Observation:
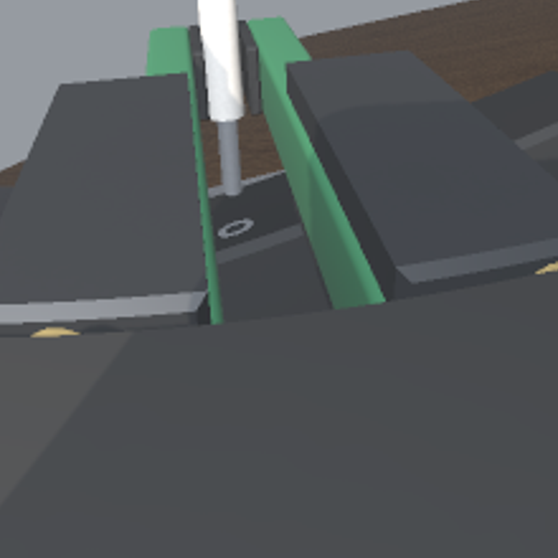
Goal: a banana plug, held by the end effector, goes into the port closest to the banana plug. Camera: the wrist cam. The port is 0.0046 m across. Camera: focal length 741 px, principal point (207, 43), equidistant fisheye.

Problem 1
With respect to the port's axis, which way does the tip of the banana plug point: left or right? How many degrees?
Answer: Left, 13.3 degrees
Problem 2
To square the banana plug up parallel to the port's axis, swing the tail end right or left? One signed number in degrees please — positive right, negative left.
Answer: -13.3
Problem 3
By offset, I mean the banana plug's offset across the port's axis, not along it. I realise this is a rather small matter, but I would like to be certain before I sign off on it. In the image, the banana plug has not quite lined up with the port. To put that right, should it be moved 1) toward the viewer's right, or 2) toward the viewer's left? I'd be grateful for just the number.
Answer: 2
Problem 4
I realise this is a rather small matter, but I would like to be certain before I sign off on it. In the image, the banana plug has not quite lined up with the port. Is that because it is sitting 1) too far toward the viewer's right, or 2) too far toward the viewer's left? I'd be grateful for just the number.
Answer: 1
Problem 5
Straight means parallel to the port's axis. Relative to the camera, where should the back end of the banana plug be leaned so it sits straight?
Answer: Away from the camera
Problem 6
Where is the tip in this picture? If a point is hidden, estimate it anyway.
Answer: (232, 193)
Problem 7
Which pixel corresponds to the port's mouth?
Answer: (235, 228)
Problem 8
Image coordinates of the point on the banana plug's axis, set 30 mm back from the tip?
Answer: (221, 57)
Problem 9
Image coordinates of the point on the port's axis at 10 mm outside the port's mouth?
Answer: (220, 186)
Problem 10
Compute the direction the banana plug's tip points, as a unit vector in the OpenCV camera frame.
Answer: [0.09, 0.96, 0.26]
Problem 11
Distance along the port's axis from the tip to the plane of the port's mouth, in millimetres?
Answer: 7 mm
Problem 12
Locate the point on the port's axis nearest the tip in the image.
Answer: (224, 197)
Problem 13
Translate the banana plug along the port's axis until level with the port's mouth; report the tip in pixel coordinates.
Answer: (243, 224)
